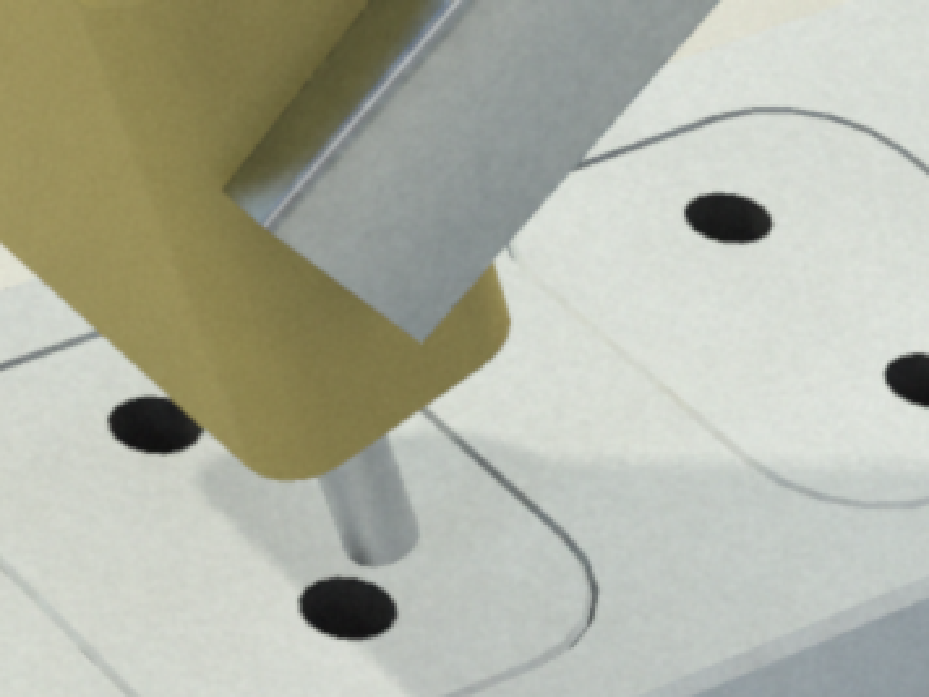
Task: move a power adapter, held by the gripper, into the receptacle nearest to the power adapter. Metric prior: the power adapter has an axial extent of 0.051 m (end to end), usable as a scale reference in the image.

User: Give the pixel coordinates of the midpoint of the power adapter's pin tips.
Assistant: (290, 460)
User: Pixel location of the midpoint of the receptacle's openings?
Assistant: (249, 514)
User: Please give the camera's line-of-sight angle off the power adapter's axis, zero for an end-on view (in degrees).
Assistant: 46
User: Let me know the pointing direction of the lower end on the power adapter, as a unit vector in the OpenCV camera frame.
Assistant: [0.29, 0.61, 0.74]
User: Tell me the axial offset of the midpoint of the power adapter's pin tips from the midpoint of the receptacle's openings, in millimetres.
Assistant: 3
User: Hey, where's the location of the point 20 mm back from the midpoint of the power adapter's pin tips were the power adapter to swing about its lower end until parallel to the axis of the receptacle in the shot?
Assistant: (327, 167)
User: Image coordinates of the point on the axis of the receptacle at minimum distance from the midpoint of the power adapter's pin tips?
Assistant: (254, 477)
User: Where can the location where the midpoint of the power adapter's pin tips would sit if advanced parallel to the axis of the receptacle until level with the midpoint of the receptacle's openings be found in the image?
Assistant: (285, 497)
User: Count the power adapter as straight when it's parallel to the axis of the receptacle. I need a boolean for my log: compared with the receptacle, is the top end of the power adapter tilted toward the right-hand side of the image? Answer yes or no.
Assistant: no
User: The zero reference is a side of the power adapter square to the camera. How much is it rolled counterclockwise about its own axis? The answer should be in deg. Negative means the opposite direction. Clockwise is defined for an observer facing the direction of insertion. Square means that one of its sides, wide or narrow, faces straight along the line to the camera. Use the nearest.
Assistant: 20
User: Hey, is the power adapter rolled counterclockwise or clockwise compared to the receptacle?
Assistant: clockwise
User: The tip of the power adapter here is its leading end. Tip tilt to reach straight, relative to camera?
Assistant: 10° toward the camera.
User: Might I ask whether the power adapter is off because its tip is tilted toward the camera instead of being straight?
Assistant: No
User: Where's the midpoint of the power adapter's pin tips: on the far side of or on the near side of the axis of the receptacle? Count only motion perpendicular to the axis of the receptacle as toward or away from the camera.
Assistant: far side
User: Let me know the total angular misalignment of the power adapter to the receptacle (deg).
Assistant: 22
